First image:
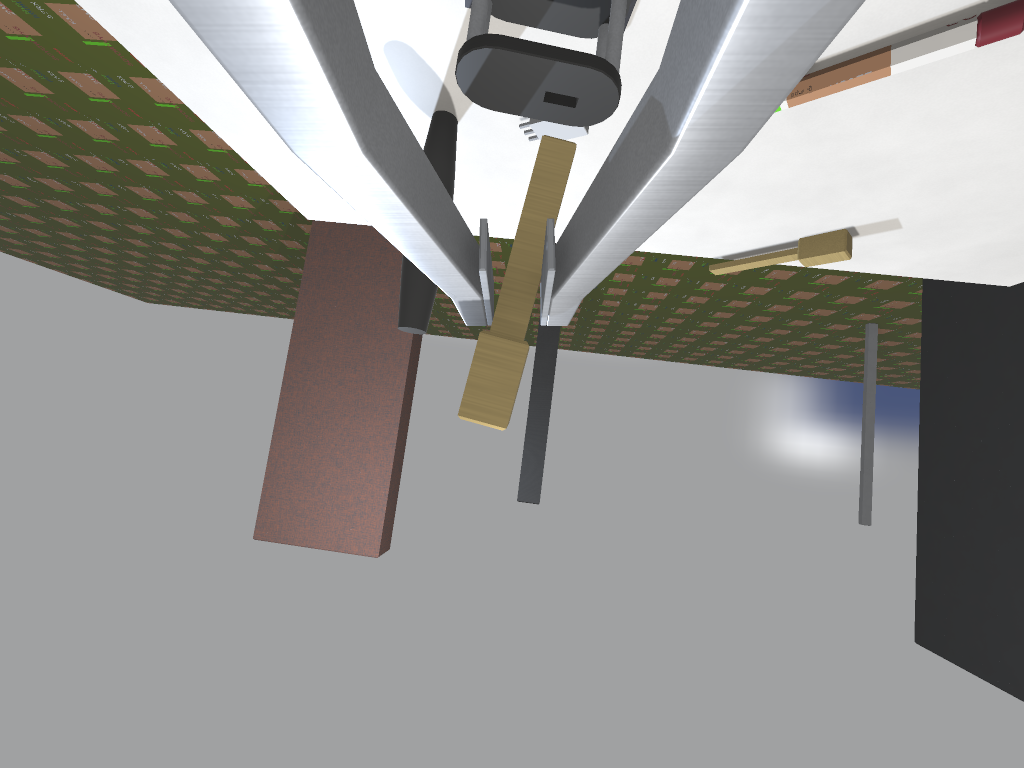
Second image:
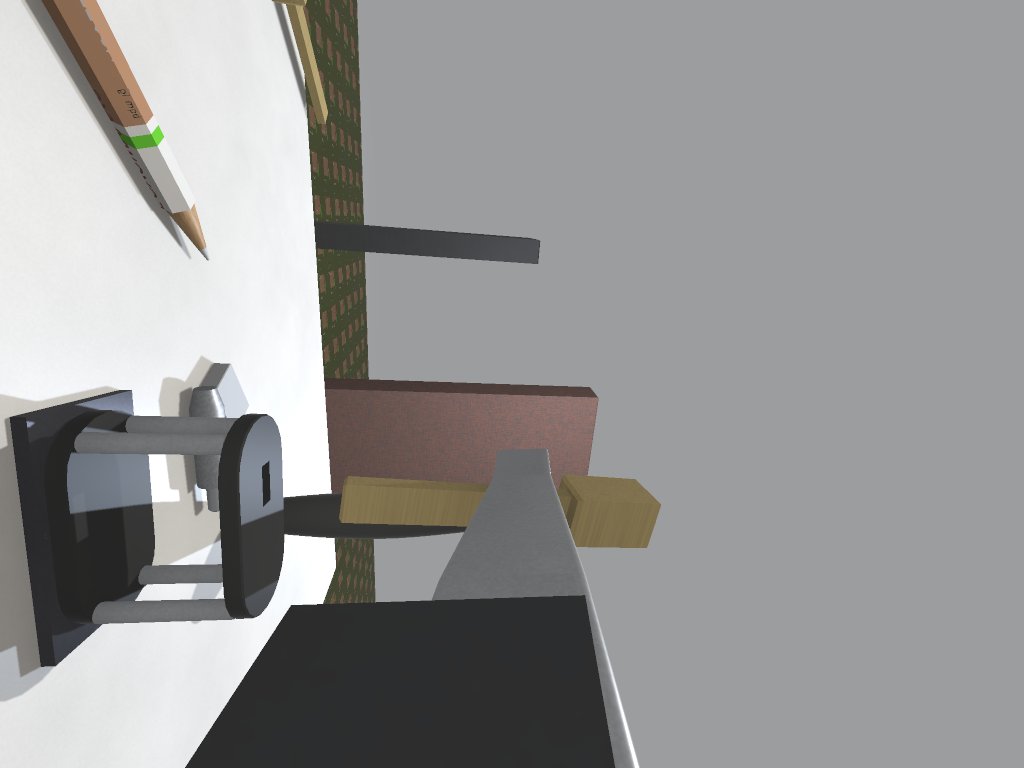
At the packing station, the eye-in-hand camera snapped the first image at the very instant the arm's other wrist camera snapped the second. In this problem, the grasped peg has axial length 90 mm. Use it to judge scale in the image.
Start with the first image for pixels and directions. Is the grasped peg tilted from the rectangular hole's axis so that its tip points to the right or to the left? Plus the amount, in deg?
right, 8 deg
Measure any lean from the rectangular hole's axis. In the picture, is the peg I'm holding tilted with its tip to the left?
No
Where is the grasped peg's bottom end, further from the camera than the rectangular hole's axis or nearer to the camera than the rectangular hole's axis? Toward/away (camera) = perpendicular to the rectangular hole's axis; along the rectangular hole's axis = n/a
nearer
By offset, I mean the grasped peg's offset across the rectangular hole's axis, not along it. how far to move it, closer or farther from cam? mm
farther, 10.2 mm
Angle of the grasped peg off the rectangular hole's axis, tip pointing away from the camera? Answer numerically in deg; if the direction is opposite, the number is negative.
-9
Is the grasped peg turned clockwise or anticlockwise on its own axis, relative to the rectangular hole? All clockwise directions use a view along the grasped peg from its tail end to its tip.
anticlockwise
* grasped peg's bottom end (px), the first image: [559, 141]
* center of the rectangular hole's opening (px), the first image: [560, 99]
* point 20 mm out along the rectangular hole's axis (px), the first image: [553, 155]
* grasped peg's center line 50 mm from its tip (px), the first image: [517, 298]
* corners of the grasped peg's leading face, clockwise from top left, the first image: [545, 135], [574, 142], [574, 147], [545, 139]
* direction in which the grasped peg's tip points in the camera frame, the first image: [0.26, -0.96, -0.04]
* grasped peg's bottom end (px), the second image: [341, 499]
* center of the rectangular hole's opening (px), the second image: [266, 483]
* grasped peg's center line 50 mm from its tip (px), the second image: [525, 507]
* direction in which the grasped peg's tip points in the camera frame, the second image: [-0.94, -0.13, -0.31]
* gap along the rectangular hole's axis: 22.0 mm
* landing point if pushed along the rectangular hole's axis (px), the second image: [249, 499]
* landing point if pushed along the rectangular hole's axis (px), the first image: [567, 76]
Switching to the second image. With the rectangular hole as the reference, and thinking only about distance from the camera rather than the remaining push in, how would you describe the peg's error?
Closer to the camera than the target
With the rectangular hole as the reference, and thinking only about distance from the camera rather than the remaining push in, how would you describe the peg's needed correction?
Further from the camera
